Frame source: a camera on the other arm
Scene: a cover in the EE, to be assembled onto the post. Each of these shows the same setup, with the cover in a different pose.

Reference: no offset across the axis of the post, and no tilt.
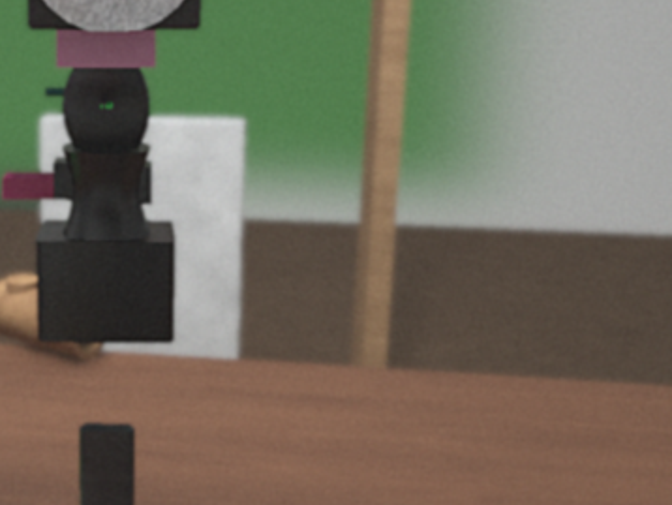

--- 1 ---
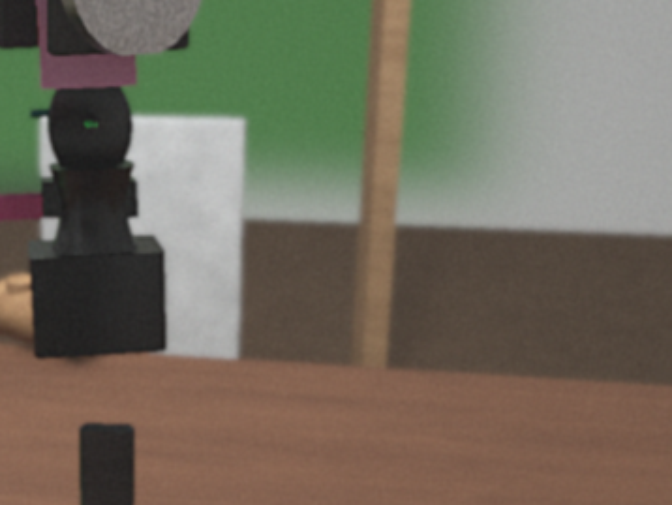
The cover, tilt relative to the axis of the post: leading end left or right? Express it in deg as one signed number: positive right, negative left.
2
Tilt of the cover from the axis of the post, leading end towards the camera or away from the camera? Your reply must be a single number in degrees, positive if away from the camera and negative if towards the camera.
-2
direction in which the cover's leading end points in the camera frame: [0.04, 0.98, 0.20]

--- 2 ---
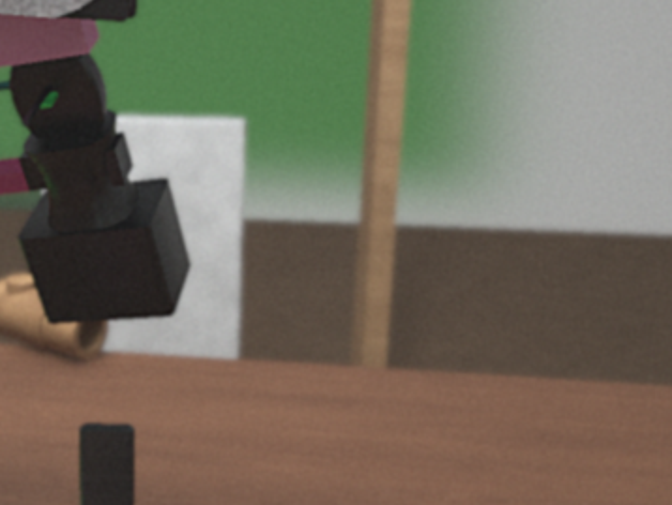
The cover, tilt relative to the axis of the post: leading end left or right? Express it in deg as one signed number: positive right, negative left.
15
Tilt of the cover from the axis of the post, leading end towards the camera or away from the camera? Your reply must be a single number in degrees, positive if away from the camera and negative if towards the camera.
16
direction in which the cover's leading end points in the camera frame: [0.26, 0.84, 0.48]

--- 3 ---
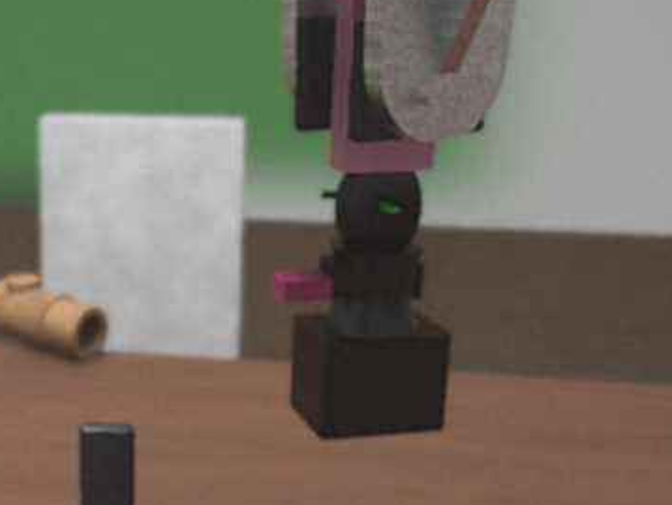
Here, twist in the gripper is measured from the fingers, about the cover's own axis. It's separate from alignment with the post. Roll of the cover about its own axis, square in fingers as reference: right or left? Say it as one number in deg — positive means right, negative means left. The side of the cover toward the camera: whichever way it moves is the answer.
-18
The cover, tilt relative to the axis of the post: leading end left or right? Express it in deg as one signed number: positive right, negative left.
0
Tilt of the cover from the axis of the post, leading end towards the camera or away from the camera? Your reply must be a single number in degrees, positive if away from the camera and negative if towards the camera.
0
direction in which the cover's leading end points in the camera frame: [0.00, 0.97, 0.25]

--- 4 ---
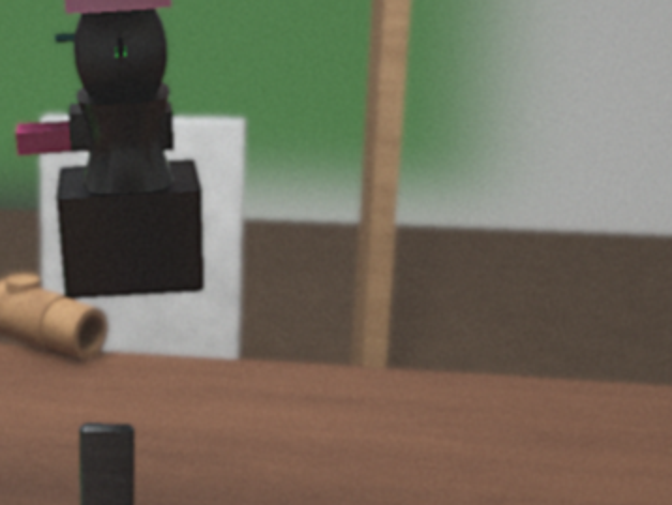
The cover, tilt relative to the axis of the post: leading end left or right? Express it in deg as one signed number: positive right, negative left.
3
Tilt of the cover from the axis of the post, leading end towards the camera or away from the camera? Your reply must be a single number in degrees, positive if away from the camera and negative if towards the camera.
9
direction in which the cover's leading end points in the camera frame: [0.06, 0.92, 0.39]

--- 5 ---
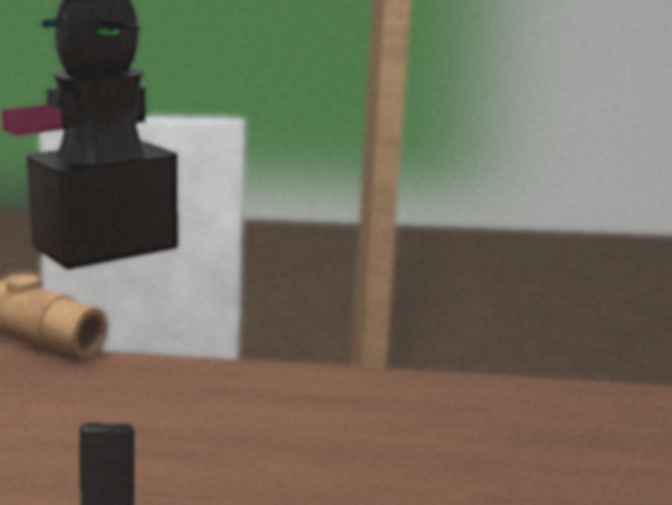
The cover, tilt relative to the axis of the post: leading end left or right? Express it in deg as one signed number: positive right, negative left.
2
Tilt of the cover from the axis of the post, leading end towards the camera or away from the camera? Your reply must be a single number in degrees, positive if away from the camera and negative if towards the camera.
4
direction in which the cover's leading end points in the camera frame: [0.04, 0.95, 0.31]

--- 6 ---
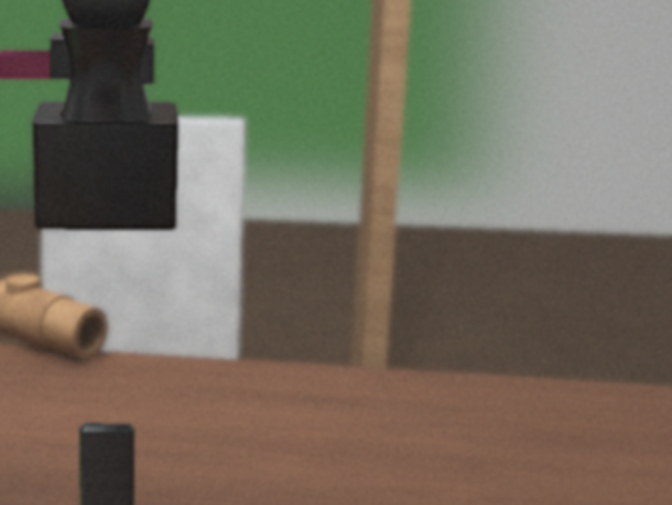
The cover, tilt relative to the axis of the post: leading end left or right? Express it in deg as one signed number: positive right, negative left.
0
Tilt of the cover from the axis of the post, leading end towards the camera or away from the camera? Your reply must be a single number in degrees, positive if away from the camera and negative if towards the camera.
6
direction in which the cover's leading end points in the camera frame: [0.00, 0.94, 0.34]

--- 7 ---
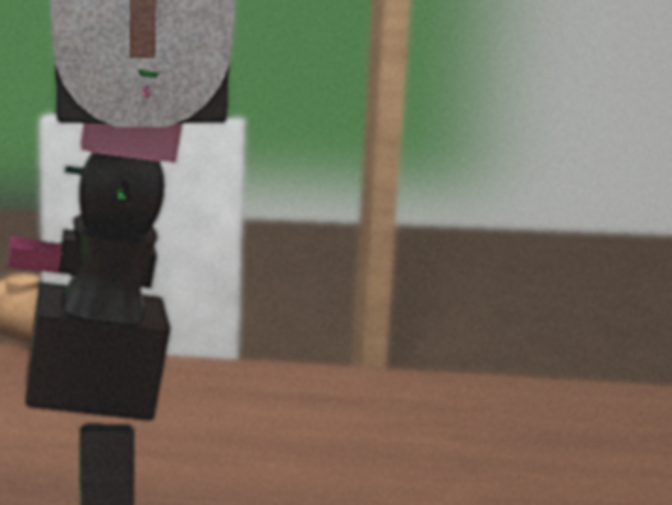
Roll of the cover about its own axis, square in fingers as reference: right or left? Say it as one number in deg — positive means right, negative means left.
5
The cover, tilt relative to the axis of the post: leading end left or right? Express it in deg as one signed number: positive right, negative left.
-9
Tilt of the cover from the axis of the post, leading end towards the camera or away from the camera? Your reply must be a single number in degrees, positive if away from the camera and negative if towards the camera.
5
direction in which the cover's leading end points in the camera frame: [-0.15, 0.94, 0.31]
